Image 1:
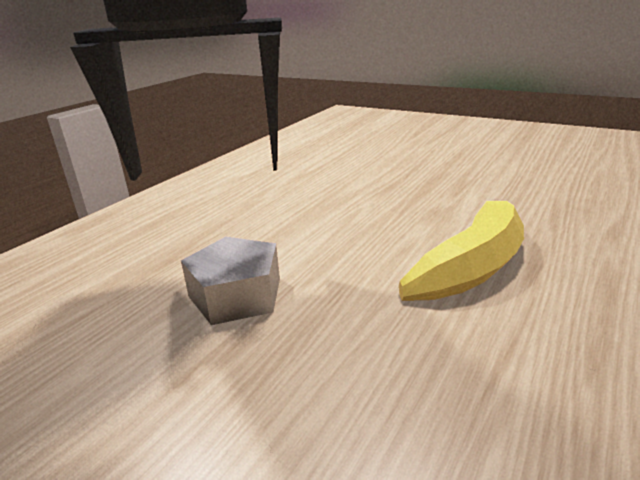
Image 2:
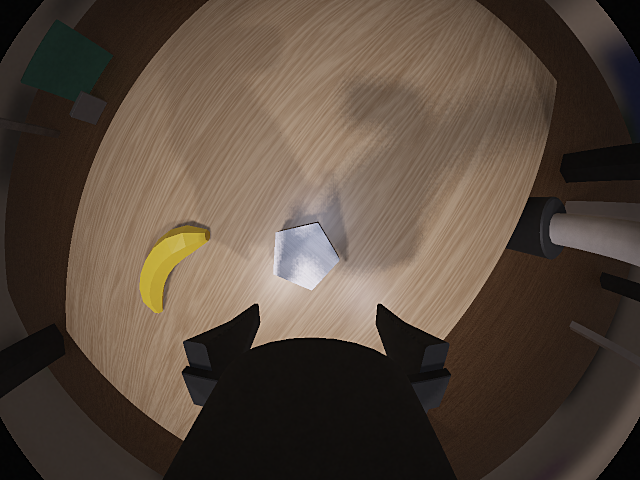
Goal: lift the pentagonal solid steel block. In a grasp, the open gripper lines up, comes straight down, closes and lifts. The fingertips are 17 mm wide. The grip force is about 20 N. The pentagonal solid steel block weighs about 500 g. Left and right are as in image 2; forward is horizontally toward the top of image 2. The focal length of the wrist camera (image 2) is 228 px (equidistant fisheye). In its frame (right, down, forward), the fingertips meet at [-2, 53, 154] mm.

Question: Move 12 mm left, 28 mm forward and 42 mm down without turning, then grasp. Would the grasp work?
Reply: No

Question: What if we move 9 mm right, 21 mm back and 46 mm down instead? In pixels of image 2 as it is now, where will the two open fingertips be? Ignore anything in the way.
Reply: [282, 312] and [372, 312]

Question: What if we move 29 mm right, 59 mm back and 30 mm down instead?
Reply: [304, 356] and [392, 353]

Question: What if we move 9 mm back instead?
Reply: [260, 324] and [375, 324]

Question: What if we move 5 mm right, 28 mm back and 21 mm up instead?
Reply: [263, 362] and [386, 361]
